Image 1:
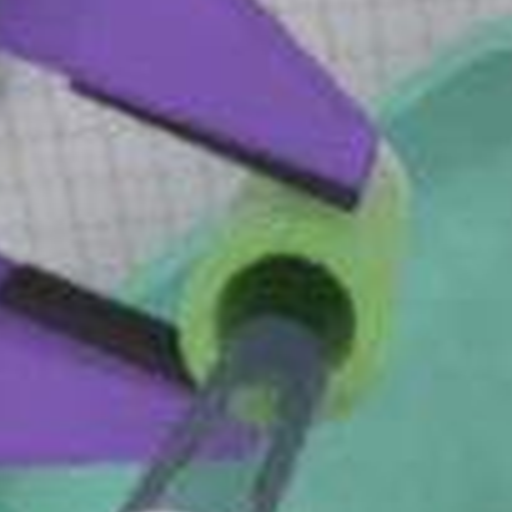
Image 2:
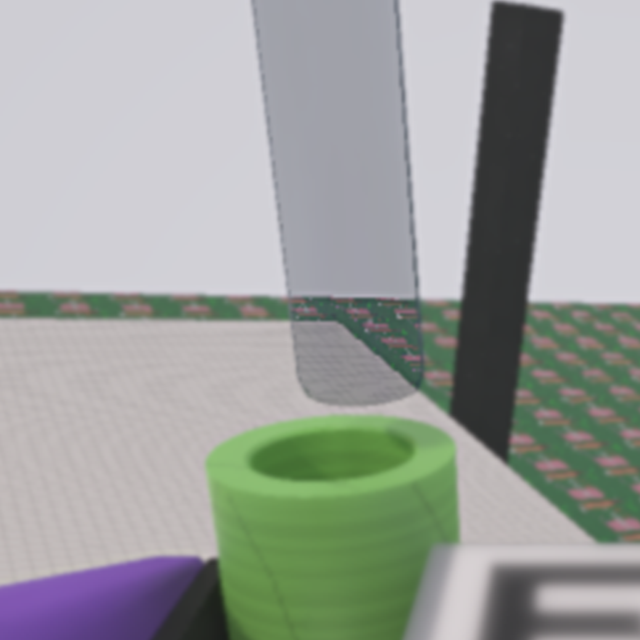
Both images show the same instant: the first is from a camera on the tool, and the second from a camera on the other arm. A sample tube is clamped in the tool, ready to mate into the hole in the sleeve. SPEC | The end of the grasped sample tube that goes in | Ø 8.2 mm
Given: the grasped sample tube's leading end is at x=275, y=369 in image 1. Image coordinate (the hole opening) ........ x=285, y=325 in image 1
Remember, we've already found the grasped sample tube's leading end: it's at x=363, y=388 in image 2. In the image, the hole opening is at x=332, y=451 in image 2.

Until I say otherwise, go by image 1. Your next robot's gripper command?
Shift the sample tube 2 mm toward the top of the picture. Then push it straight in.
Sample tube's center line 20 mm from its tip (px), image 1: x=240, y=438
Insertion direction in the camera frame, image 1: [0.00, -0.35, 0.94]
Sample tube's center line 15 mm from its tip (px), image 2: x=340, y=149
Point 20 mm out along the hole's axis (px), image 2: x=301, y=136
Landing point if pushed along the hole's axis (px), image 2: x=368, y=449
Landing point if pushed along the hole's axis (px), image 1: x=279, y=355

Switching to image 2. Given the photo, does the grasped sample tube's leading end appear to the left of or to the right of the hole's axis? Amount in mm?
Right, 2 mm

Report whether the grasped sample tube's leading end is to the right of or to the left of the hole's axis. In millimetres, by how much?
Right, 2 mm
